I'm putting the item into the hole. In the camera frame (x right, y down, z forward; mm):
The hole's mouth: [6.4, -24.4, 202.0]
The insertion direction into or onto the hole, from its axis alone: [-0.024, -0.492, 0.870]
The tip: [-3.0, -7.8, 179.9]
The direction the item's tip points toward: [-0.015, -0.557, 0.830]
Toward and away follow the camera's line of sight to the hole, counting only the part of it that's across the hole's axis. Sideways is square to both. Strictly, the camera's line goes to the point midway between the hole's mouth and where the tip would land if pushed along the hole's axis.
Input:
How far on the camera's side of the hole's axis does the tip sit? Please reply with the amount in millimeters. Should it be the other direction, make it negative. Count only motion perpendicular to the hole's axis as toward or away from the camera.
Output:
-3
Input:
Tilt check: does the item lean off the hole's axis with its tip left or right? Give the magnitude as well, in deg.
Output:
1 degree right
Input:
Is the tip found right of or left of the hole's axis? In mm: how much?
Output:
10 mm left
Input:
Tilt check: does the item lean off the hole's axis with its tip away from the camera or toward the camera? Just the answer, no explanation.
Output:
Toward
